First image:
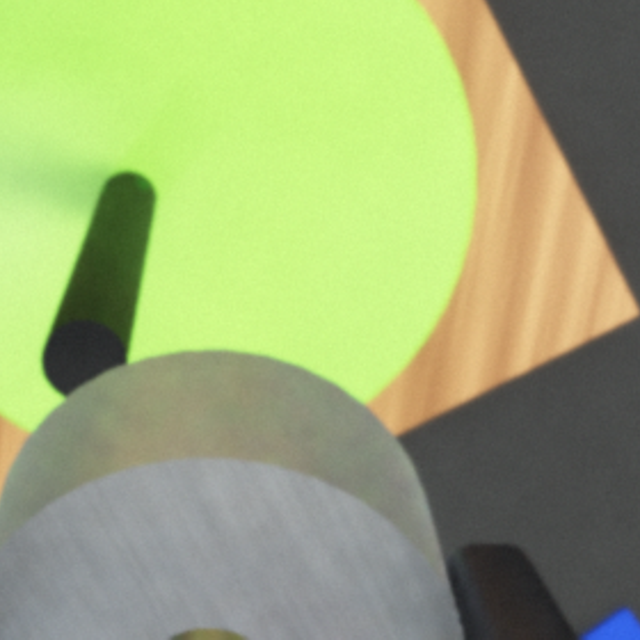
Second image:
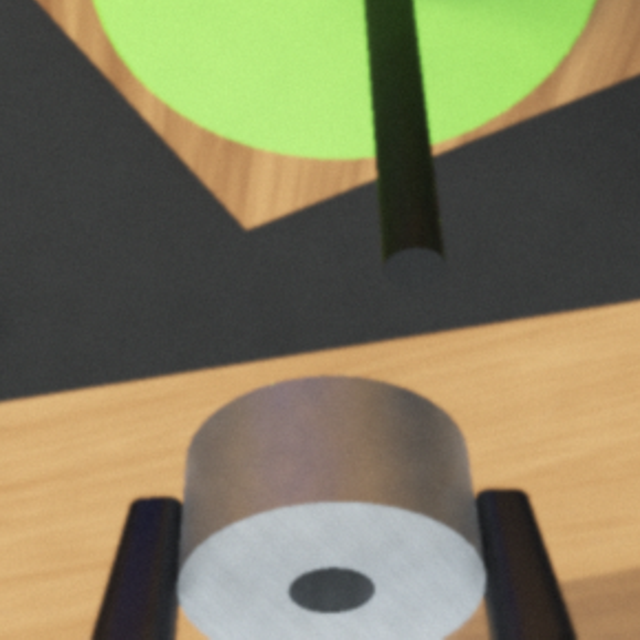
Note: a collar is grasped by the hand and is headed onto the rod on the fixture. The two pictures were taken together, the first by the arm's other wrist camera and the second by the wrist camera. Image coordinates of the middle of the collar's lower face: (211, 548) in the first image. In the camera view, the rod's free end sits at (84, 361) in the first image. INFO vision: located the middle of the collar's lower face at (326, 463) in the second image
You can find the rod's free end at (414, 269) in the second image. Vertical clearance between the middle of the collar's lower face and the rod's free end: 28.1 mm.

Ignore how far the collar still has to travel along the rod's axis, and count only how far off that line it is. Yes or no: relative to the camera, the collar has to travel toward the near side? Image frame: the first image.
Yes
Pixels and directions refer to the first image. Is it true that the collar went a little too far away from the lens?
Yes
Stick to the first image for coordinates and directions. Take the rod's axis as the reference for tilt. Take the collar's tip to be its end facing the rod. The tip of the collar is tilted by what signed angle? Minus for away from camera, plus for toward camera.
+4°
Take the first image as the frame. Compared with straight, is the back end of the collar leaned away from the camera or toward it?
Away from the camera
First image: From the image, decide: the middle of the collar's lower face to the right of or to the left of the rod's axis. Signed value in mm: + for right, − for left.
11.7
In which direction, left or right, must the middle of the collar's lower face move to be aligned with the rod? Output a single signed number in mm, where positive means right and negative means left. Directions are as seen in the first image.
-11.7
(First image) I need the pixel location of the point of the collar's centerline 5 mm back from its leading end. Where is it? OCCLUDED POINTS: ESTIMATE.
(211, 592)
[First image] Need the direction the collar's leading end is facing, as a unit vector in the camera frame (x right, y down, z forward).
[0.01, -0.25, 0.97]
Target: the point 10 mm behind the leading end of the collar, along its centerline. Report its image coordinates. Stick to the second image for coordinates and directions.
(330, 549)
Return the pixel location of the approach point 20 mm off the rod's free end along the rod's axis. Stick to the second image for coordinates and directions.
(428, 408)
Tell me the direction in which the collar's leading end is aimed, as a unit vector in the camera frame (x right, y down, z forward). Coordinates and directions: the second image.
[-0.03, -0.65, 0.76]
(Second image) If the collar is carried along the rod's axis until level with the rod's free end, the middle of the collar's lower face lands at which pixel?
(321, 258)
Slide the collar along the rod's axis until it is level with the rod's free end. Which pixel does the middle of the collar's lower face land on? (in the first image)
(212, 389)
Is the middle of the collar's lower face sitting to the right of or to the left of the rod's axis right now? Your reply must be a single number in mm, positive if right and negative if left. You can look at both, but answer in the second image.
-11.3
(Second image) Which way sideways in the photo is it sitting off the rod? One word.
left
